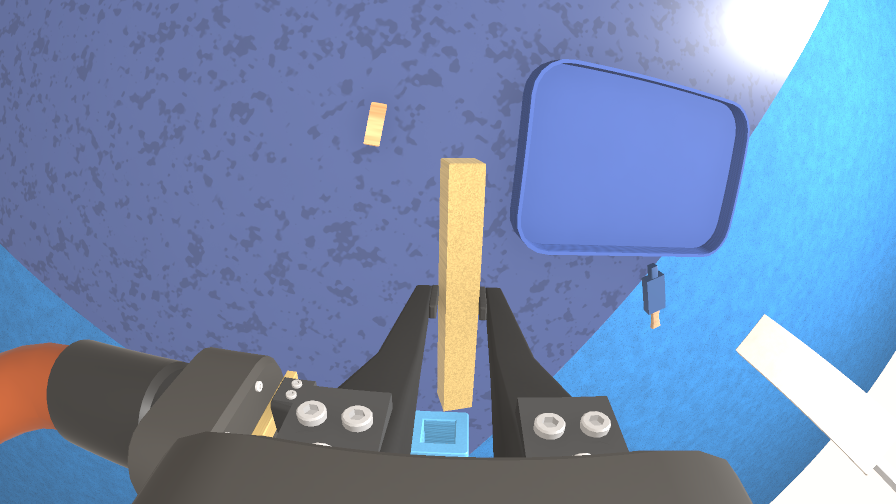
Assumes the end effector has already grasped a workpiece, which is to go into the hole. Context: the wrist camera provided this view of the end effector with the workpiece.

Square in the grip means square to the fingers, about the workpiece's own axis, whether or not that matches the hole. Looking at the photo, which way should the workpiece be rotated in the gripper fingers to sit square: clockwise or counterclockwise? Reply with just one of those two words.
clockwise
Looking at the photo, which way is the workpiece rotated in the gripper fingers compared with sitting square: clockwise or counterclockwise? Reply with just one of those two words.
counterclockwise
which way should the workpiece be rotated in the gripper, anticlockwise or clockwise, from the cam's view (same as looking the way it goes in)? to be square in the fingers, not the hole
clockwise
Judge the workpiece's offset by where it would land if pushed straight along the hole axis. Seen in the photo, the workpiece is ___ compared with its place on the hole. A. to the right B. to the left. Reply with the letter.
A
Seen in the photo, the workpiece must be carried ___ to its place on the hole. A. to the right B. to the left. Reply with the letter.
B
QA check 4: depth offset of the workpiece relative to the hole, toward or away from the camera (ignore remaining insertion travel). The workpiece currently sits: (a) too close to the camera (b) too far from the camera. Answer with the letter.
b
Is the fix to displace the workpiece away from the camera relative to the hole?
No
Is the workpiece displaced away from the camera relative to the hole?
Yes
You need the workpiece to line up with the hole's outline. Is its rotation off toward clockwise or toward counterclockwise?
It's off toward counterclockwise.
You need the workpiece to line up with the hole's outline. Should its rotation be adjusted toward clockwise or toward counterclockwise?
It should be adjusted toward clockwise.
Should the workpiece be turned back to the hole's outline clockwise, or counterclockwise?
clockwise
